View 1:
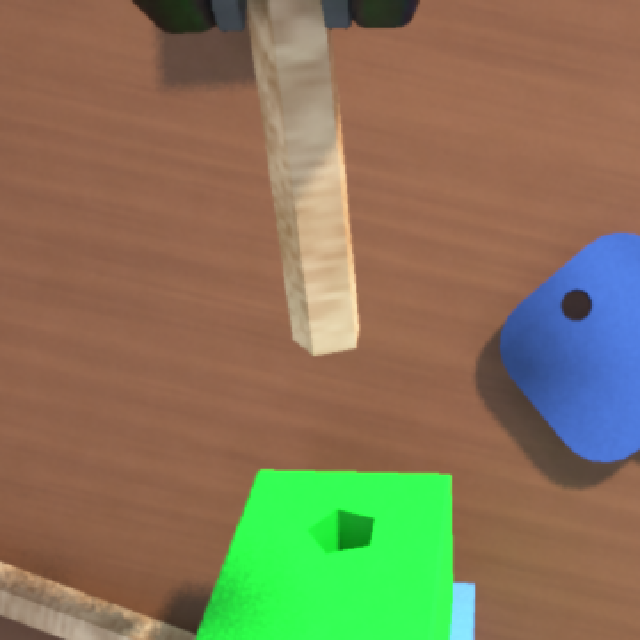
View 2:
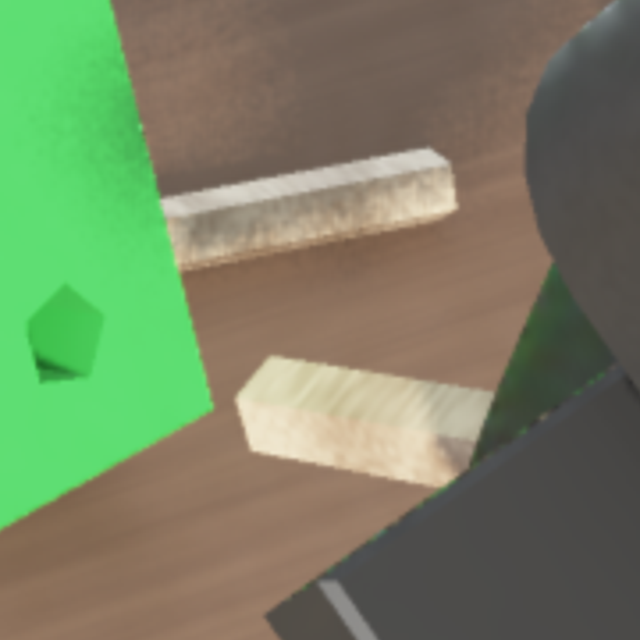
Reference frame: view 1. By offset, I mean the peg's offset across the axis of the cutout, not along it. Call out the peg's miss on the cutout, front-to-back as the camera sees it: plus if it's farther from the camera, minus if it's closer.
+3 mm
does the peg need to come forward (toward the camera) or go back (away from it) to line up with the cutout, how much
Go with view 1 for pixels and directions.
forward, 3 mm
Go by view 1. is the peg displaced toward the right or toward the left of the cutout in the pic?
toward the right
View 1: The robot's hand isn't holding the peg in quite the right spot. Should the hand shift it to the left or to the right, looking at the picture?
It should shift it to the left.
